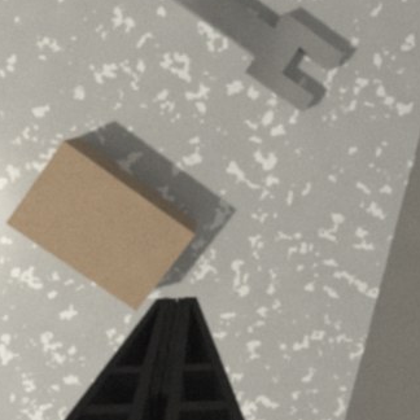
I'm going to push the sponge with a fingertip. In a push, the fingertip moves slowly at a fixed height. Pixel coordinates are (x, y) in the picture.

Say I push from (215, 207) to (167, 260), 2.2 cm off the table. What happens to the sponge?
It slides, and turns clockwise by about 25° (seen from above).
